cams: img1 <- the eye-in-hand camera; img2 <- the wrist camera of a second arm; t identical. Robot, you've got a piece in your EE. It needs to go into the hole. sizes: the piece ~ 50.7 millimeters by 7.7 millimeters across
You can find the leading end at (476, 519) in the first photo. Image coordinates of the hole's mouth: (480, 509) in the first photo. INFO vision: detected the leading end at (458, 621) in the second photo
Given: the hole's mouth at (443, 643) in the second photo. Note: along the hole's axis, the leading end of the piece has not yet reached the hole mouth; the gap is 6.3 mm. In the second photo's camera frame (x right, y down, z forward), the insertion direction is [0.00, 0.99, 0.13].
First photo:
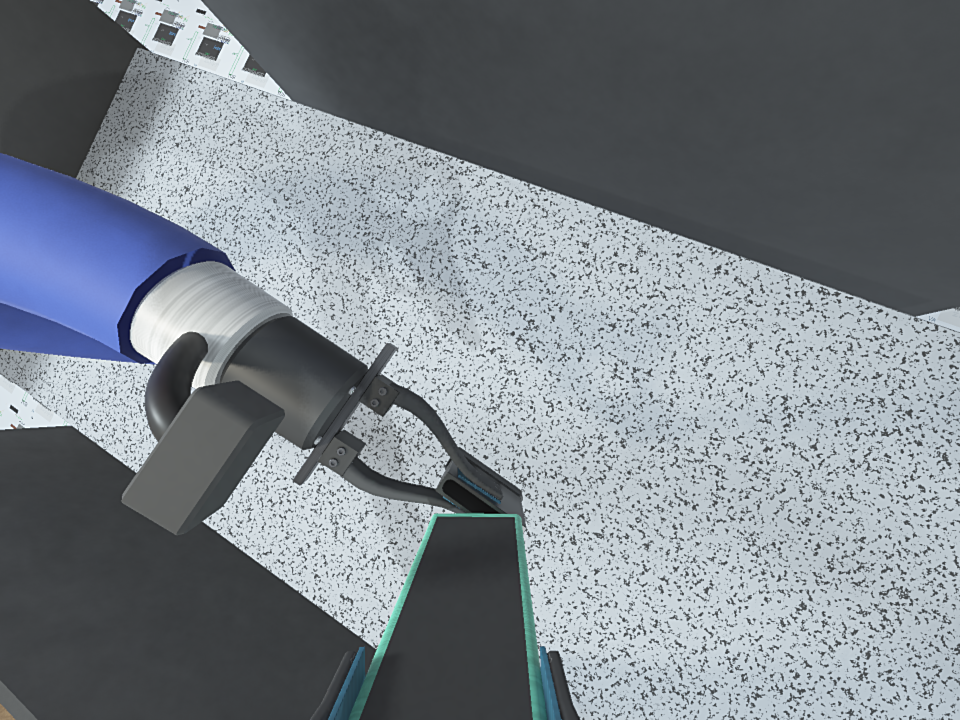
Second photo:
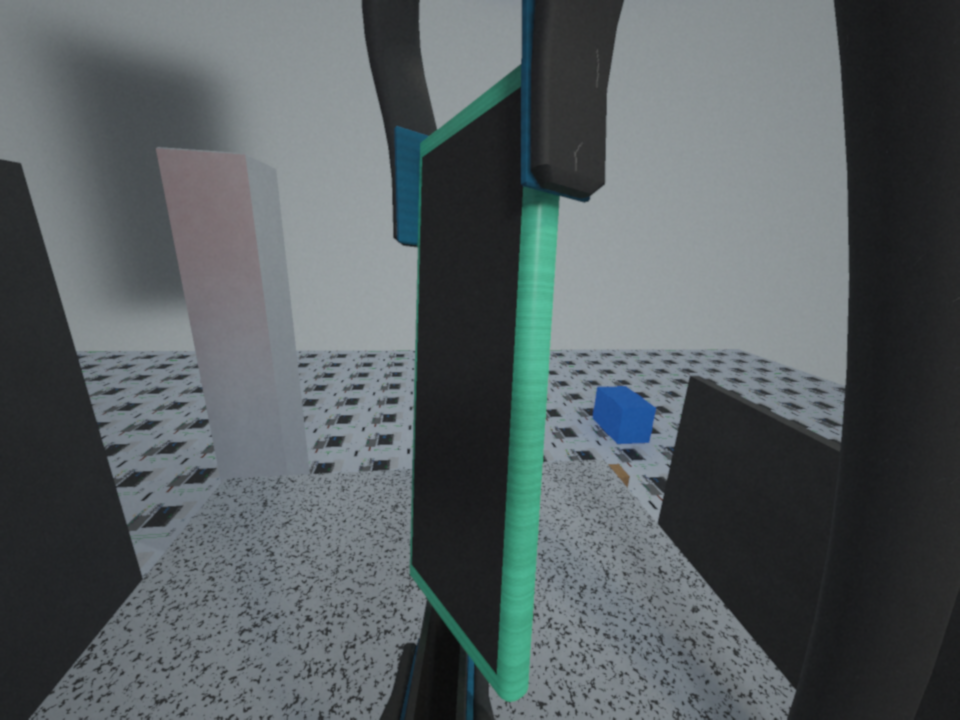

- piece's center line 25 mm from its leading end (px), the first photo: (473, 541)
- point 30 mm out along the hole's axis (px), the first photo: (478, 531)
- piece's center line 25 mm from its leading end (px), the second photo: (462, 533)
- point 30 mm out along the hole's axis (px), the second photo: (441, 539)
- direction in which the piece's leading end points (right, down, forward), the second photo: [-0.04, 0.99, 0.11]
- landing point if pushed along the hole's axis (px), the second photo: (458, 642)
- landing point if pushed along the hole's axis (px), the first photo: (476, 515)
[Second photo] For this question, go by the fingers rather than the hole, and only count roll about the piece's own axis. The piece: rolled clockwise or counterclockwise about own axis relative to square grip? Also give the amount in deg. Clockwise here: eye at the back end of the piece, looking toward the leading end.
0°
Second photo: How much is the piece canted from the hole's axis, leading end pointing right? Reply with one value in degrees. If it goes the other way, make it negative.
-3
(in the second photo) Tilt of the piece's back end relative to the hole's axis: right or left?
right
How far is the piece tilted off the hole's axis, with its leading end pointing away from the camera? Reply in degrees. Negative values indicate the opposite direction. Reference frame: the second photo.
-1
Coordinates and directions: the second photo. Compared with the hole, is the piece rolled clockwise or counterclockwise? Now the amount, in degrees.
35° counterclockwise
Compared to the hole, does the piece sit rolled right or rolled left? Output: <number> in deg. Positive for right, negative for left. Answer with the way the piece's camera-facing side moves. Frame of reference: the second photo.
+35
